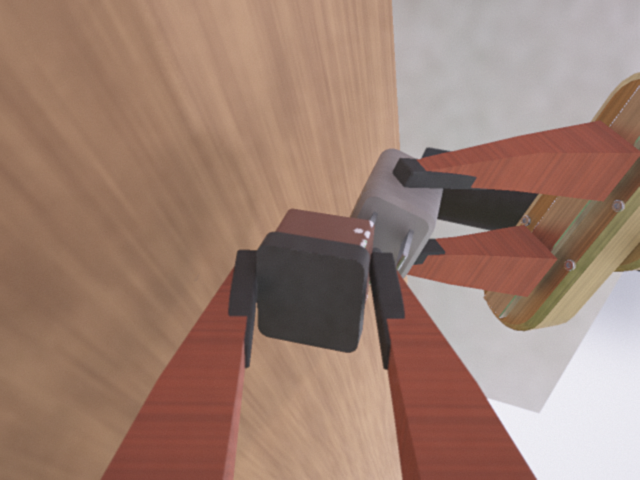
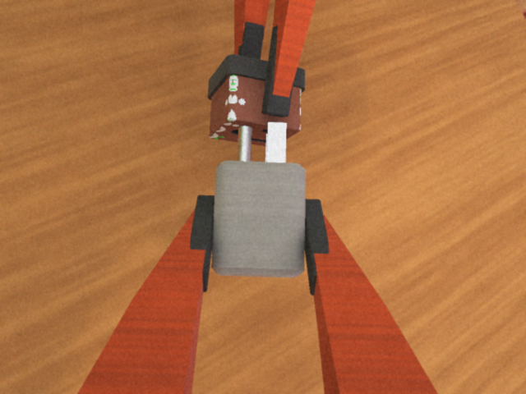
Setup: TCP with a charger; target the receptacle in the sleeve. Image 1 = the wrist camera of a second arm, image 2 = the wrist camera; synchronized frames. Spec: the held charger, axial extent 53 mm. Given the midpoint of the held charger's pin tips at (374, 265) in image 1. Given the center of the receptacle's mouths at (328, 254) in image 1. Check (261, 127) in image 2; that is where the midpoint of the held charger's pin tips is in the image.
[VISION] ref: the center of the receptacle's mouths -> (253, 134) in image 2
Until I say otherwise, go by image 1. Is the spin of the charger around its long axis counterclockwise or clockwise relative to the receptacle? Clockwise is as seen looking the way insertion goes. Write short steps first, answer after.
Across its leading end, its midline runs from (353, 255) to (395, 275)
Matched to the receptacle, that would run from (352, 261) to (397, 269)
So it's rolled about 20° counterclockwise
Final answer: counterclockwise

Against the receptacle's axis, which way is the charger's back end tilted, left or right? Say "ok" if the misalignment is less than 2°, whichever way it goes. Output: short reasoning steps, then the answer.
Leading end at (374, 265)
50 mm back along its center line: (399, 193)
If it were straight, that would be at (397, 193)
The difference has a component of 1.4 px right
At about 2.7 px/mm, that's 1.4 / 2.7 = 0.5 mm
Its back end leans asin(0.5 / 50) = 1° that way, so its leading end points left
Final answer: ok

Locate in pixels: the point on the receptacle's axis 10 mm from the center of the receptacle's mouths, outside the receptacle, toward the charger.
(335, 238)

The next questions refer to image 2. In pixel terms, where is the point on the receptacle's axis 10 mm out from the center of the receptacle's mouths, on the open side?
(252, 159)

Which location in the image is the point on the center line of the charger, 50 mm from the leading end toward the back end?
(257, 267)

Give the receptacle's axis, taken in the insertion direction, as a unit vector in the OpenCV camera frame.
[0.03, -0.98, 0.18]

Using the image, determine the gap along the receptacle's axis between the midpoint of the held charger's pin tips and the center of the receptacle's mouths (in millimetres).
1.7 mm

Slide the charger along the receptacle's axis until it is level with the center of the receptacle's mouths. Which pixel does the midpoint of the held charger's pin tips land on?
(261, 123)

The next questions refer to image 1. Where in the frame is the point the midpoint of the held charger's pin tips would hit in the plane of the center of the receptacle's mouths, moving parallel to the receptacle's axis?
(373, 268)

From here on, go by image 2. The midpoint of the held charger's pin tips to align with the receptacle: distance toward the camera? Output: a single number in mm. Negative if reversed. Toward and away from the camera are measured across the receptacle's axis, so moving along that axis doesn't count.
-14.0

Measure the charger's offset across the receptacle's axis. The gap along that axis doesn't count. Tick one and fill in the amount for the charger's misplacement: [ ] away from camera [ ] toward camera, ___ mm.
Toward camera, 14.0 mm
